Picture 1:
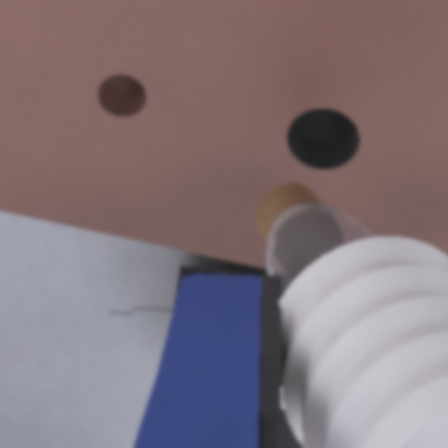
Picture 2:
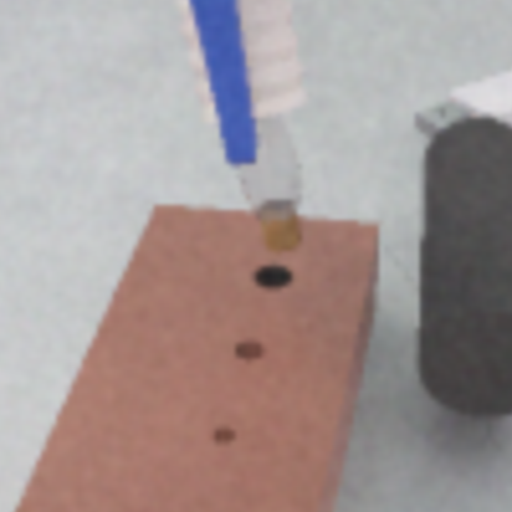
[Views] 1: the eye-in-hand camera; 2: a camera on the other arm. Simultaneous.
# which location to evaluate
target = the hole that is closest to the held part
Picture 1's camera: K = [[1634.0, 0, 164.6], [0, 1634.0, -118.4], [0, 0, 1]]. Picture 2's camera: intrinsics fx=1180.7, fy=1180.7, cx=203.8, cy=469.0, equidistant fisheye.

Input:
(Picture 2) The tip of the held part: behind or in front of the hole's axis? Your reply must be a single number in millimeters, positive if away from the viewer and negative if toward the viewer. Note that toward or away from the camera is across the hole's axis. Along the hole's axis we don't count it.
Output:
-3

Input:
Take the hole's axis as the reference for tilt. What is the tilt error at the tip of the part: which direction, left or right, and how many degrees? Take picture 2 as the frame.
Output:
Right, 10°

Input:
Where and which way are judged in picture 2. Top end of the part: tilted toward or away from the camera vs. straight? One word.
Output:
away

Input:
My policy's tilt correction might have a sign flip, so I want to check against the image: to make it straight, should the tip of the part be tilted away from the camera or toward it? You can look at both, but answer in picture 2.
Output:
The tip should be tilted away from the camera.
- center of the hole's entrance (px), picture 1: (323, 139)
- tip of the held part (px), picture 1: (285, 208)
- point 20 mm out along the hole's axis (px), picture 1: (319, 264)
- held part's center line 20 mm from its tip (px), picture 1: (353, 310)
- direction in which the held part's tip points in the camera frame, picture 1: [-0.22, -0.24, 0.95]
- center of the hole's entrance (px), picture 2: (273, 276)
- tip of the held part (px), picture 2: (284, 247)
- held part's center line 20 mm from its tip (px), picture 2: (261, 136)
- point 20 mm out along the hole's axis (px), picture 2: (270, 183)
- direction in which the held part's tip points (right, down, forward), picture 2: [0.21, 0.87, 0.45]
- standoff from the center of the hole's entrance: 9 mm
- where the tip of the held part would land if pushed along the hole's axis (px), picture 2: (285, 288)
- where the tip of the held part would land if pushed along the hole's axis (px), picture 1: (288, 155)

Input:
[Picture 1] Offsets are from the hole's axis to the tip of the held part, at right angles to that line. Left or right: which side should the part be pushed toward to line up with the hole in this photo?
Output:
right

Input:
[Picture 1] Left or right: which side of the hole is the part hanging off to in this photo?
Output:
left
